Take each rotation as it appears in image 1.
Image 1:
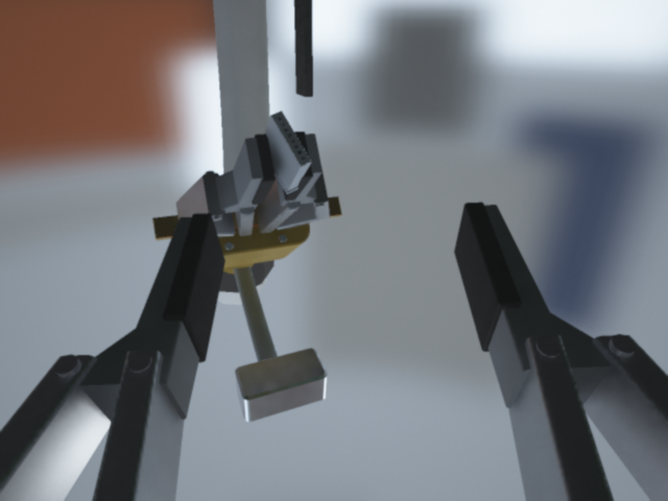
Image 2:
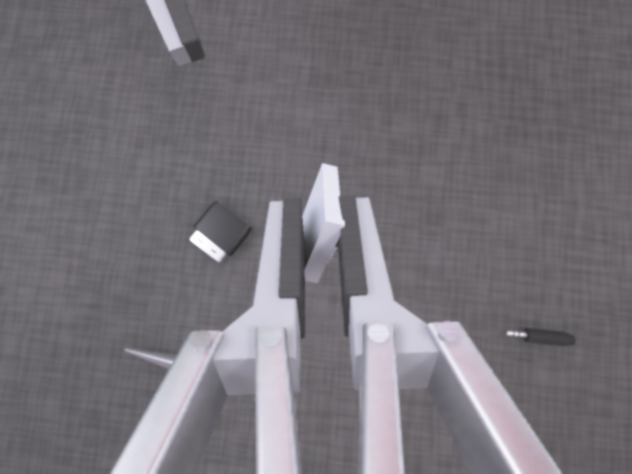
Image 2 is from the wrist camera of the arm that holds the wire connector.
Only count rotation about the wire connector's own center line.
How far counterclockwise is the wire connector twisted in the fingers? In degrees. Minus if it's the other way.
19

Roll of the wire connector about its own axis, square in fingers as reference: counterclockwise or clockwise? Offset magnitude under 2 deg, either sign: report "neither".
counterclockwise
